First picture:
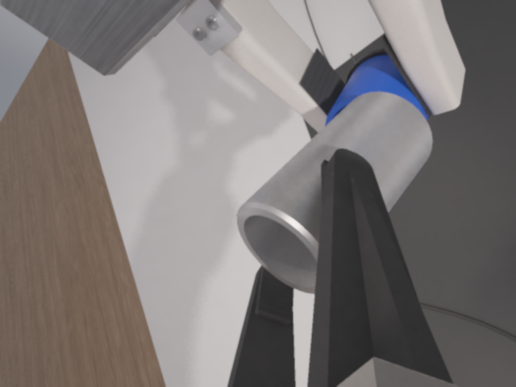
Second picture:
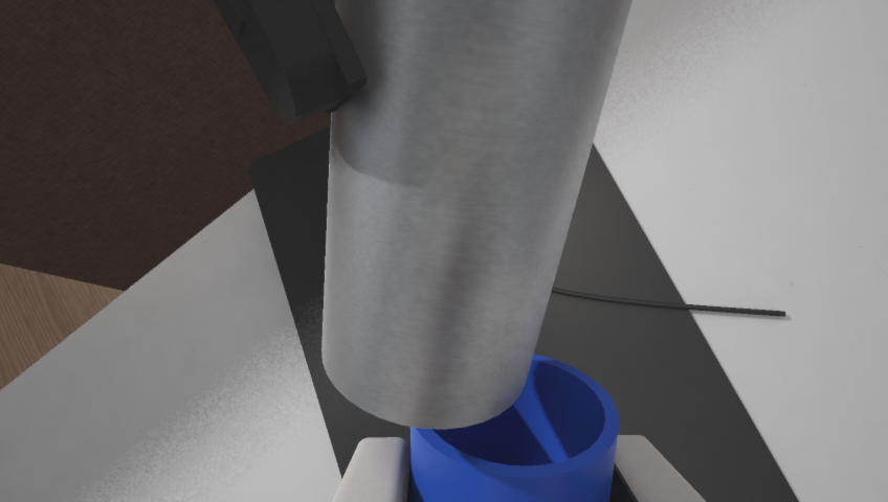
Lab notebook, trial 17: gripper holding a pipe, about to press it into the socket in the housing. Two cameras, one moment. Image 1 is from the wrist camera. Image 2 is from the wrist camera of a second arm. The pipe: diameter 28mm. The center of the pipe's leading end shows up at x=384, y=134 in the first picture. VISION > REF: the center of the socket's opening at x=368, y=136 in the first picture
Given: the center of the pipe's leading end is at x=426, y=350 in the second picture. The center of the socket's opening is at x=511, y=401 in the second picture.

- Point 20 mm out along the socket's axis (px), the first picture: x=350, y=175
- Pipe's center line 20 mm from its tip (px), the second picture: x=447, y=217
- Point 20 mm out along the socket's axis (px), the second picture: x=517, y=283
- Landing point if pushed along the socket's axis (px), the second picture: x=427, y=428
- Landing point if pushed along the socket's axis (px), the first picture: x=395, y=110
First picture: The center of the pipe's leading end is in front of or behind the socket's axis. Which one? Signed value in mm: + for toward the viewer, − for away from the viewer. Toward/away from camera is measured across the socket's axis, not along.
+14
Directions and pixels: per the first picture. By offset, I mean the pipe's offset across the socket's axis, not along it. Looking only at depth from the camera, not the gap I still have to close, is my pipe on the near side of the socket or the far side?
It's on the near side.
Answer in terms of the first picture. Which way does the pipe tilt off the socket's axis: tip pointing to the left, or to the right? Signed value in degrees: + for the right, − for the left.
+12
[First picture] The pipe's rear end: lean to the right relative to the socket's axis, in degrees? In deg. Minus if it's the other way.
-12
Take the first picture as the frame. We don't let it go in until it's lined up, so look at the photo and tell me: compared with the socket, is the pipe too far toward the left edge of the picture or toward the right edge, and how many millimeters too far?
Toward the right edge, 4 mm
